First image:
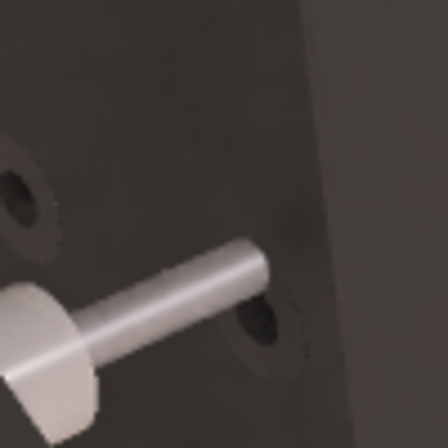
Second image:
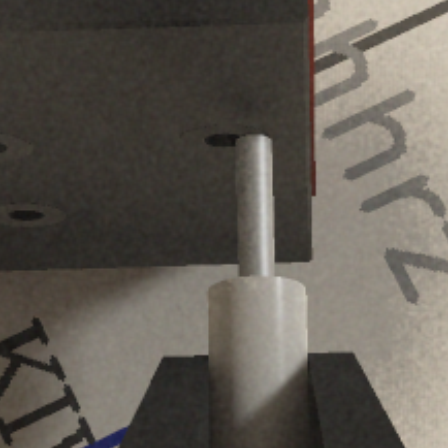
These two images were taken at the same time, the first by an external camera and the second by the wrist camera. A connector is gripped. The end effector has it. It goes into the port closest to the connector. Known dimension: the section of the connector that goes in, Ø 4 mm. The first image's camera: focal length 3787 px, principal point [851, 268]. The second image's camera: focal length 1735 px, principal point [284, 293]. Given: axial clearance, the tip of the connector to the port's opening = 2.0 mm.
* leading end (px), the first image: [255, 262]
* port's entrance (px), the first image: [256, 316]
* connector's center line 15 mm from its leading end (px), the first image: [82, 341]
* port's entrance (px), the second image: [224, 140]
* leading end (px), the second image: [253, 136]
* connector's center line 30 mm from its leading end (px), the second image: [259, 398]
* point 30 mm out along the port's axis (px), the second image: [229, 395]
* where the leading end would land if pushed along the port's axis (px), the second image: [253, 119]
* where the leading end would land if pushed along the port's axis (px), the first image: [278, 250]
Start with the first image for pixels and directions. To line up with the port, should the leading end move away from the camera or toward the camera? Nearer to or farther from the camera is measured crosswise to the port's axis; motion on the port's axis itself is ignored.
away
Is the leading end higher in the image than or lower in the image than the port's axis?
higher
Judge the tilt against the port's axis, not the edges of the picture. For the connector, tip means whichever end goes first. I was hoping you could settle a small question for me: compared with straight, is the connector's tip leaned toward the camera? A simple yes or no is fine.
No
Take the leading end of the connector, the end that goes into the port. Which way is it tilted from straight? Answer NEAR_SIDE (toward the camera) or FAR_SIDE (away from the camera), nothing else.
FAR_SIDE
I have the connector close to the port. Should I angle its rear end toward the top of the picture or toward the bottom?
Bottom
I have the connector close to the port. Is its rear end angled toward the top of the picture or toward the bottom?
Top
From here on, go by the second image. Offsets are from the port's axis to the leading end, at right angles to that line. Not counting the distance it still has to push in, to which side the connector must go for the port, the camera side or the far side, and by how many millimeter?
To the far side, 7 mm.
